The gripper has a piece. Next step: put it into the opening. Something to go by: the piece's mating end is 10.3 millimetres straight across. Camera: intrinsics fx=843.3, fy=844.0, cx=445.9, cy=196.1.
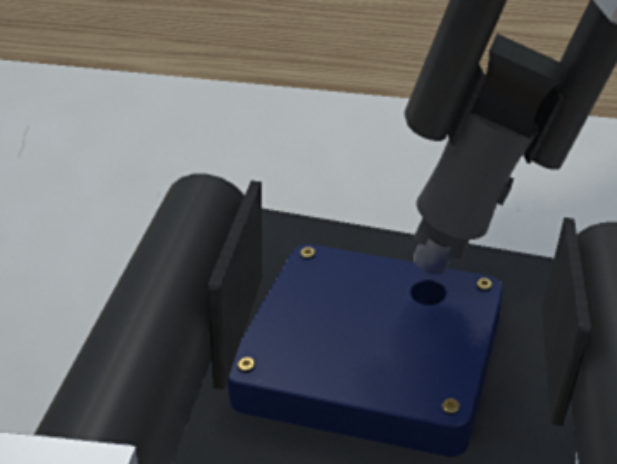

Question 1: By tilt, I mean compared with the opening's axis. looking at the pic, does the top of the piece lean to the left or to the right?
right
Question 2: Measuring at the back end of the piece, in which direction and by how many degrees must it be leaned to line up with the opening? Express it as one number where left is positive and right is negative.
+19°
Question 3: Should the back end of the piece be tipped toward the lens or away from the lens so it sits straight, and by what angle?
Toward the lens, 5°
